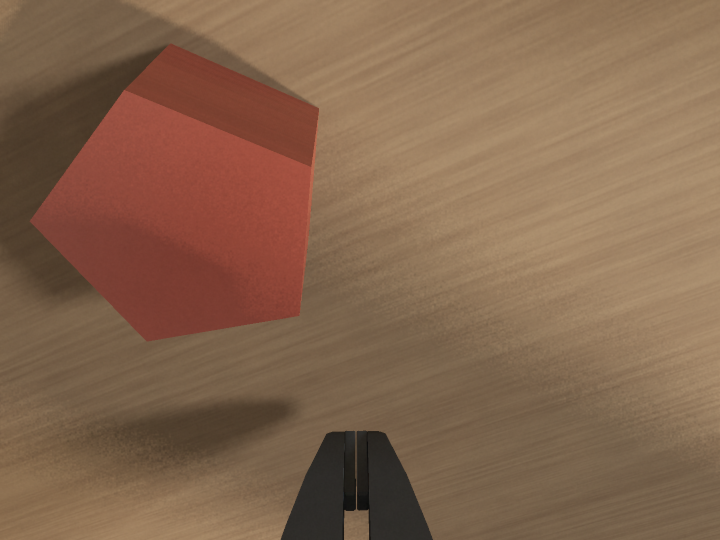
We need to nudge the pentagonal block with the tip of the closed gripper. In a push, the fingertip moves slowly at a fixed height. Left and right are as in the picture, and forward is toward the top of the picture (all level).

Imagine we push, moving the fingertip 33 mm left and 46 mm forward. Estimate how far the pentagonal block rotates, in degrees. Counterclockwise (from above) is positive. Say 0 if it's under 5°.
-16

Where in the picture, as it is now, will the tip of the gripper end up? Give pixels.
(174, 265)
